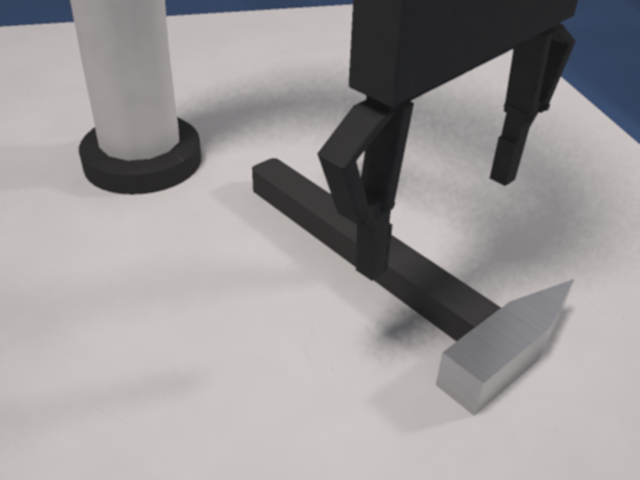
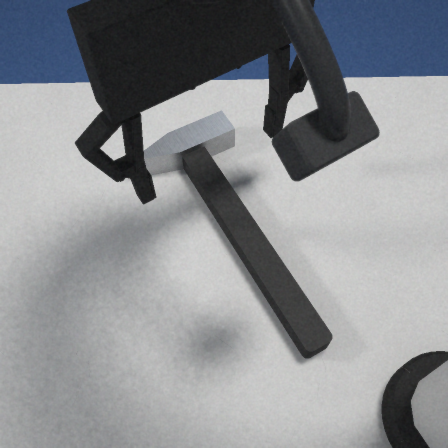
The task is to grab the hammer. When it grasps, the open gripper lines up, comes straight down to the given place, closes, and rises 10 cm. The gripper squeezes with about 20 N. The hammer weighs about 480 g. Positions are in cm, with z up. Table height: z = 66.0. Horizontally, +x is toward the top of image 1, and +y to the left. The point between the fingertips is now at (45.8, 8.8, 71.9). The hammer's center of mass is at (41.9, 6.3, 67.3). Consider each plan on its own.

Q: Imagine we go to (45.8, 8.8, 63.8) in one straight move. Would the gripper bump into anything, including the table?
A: Yes.

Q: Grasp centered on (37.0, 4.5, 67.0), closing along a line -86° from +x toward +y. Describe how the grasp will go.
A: A finger catches its edge, and pushes it aside.

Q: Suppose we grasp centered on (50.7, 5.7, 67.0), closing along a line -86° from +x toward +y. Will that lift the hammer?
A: No.
